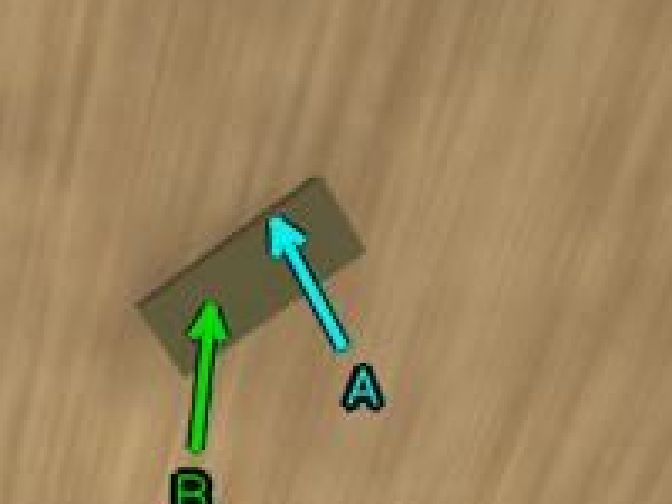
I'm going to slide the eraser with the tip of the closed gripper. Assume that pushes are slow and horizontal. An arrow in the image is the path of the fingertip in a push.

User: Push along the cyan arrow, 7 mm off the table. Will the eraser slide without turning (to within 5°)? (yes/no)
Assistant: no
